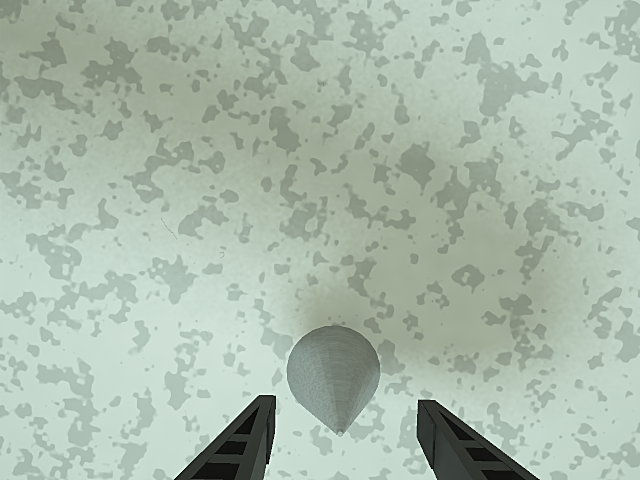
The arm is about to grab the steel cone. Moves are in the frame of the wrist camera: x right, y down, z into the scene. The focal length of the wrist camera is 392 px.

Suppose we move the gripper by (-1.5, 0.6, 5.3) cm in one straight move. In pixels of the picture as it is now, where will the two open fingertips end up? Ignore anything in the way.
(254, 372) and (349, 375)

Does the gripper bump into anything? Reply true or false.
true
